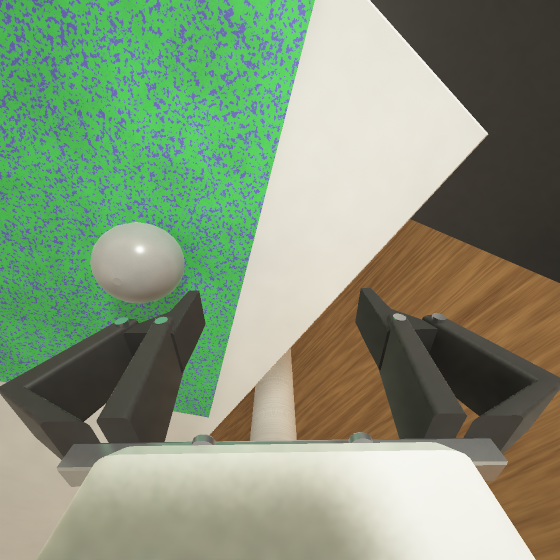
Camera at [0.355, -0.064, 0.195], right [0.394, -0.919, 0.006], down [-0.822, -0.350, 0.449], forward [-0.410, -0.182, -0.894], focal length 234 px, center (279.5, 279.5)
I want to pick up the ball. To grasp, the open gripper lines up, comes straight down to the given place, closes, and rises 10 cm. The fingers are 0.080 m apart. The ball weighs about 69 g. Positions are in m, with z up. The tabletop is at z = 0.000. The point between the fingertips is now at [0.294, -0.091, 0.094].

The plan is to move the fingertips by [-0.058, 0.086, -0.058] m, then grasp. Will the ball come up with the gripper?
Yes

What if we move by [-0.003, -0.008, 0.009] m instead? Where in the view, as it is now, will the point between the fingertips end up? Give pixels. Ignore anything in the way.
[293, 327]

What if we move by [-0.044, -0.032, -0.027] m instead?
[297, 348]

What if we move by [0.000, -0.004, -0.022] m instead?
[285, 288]

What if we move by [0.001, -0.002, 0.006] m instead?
[285, 314]

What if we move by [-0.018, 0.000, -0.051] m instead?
[270, 287]

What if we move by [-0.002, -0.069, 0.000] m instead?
[389, 350]

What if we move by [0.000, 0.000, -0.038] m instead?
[279, 275]
